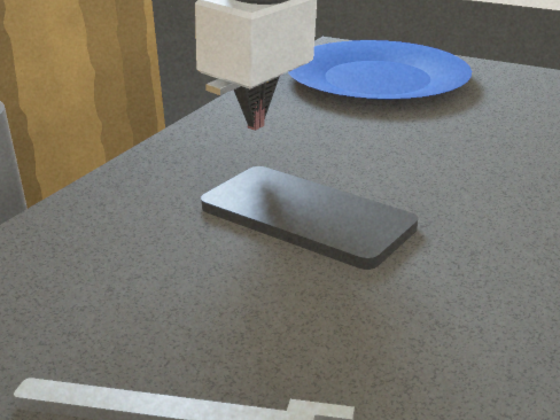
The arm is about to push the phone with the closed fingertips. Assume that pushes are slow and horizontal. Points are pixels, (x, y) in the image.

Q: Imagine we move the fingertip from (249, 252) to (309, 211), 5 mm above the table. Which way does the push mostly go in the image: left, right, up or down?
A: right

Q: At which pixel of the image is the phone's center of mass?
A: (307, 212)

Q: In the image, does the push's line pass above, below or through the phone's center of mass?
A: Through it

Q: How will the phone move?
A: It slides along with almost no turn.
